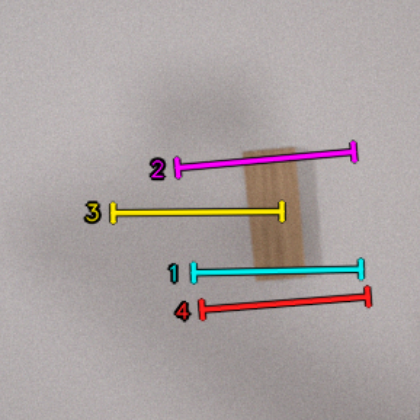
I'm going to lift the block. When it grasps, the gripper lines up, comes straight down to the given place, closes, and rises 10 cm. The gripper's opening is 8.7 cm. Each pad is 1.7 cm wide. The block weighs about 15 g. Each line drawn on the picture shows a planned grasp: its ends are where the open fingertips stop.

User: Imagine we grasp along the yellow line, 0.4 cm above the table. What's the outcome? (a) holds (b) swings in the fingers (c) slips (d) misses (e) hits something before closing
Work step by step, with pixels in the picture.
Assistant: Open fingertips: (113, 213) and (281, 211)
Way in: a finger hits the block at (281, 201).
Answer: e
